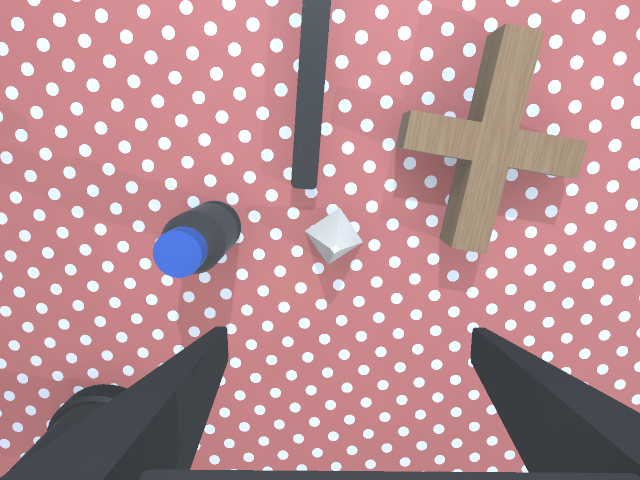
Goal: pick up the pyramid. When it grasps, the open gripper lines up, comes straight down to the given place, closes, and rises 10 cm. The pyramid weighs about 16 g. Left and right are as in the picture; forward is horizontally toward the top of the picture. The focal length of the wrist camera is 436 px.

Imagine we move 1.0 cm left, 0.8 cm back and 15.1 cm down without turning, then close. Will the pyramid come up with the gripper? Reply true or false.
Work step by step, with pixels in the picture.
Open fingertips: (259, 263) and (391, 264)
Their height above the table: 1.6 cm
Way in: clear.
The fingers overlap it by 1.0 cm from their tips.
They meet a corner or a slope.
That's too steep for friction to hold.
Answer: false
